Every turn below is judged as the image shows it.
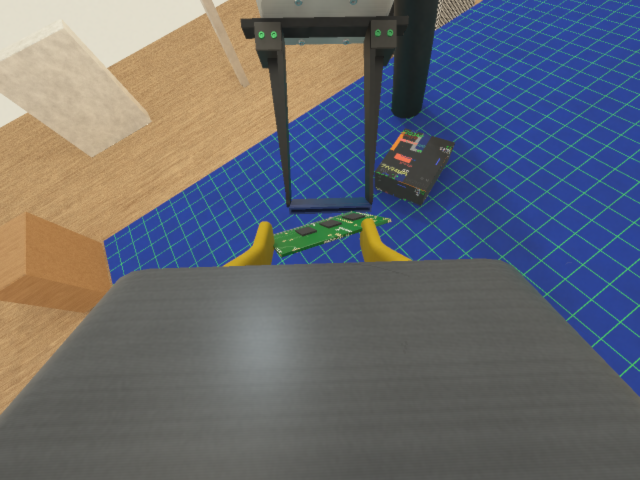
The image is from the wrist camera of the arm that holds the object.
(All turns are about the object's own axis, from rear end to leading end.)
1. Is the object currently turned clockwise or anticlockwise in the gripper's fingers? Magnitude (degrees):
Anticlockwise, 11 degrees
